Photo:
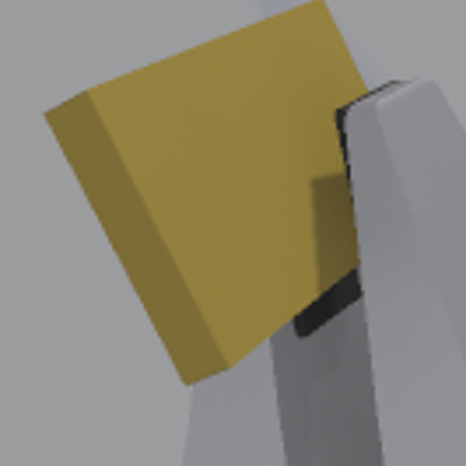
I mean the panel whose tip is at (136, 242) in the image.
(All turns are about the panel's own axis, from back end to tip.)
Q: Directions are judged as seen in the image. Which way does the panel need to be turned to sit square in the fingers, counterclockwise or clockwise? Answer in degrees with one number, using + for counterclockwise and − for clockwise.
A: -15.7
